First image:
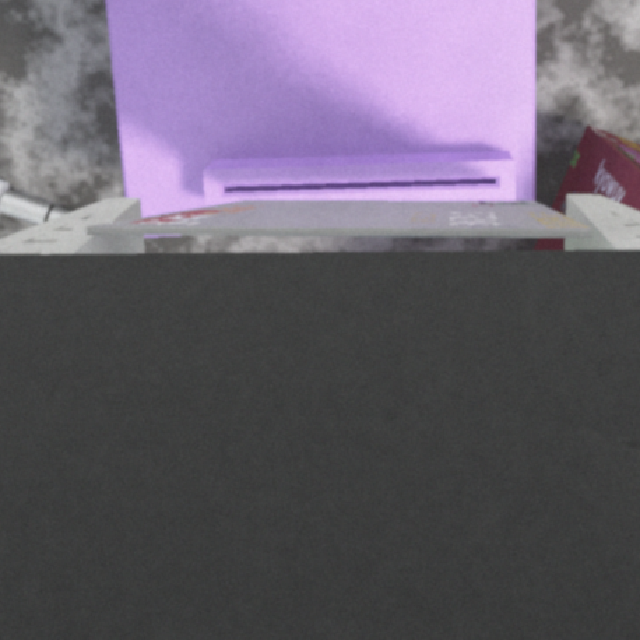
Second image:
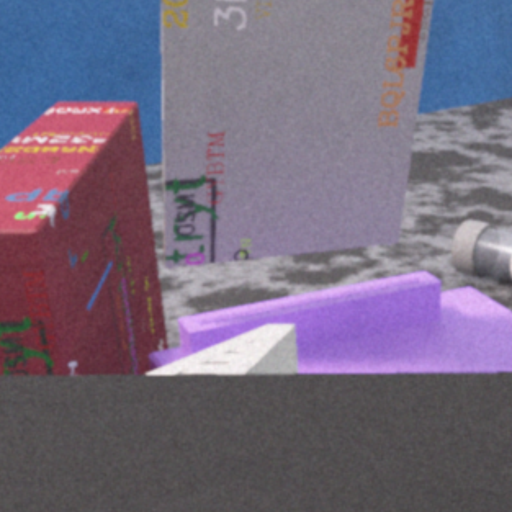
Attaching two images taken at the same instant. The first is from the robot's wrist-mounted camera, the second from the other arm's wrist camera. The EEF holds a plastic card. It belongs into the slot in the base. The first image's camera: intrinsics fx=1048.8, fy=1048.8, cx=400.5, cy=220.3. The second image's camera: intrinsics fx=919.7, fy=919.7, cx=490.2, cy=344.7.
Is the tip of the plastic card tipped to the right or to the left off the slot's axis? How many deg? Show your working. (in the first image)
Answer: Tip at (388, 202)
50 mm back along its center line: (365, 215)
If it were straight, that would be at (383, 283)
The difference has a component of 18.3 px to the left
At about 7.1 px/mm, that's 18.3 / 7.1 = 2.6 mm
Its back end leans asin(2.6 / 50) = 3° that way, so its tip points to the right
Answer: right, 3°
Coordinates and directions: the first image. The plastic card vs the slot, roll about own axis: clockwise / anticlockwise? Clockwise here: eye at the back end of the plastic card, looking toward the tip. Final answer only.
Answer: clockwise
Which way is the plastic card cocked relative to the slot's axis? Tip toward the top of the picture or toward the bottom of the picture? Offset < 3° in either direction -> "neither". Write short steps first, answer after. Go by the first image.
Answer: Tip at (388, 202)
50 mm back along its center line: (365, 215)
If it were straight, that would be at (383, 283)
The difference has a component of 66.1 px toward the top of the picture
At about 6.84 px/mm, that's 66.1 / 6.84 = 9.7 mm
Its back end leans asin(9.7 / 50) = 11° that way, so its tip points toward the bottom of the picture
Answer: down
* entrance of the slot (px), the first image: (359, 186)
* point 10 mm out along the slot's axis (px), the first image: (357, 197)
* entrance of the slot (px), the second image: (317, 299)
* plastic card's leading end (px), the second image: (289, 254)
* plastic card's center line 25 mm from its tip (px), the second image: (296, 149)
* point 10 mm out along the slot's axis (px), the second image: (315, 258)
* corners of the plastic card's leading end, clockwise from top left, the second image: (170, 266), (391, 242), (393, 244), (172, 268)
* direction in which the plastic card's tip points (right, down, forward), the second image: [-0.18, 0.82, 0.54]
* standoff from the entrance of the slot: 11.6 mm
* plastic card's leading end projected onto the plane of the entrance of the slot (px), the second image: (292, 302)
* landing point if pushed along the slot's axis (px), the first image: (389, 189)
